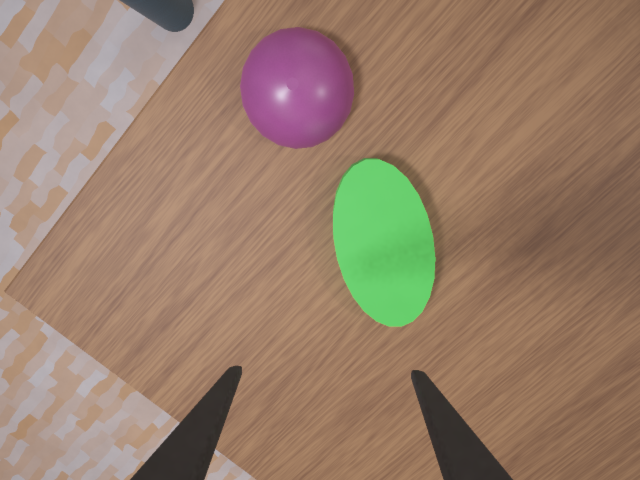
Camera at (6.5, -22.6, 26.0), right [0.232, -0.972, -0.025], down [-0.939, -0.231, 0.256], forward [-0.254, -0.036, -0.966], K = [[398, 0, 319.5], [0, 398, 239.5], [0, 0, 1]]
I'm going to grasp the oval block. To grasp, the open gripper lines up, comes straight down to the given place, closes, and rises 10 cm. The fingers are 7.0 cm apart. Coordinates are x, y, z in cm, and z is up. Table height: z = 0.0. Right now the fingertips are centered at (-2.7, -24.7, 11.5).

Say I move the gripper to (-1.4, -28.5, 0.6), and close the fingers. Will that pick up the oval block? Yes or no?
Yes

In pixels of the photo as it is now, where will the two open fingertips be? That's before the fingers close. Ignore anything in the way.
(336, 273) and (440, 275)

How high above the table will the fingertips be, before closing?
0.6 cm
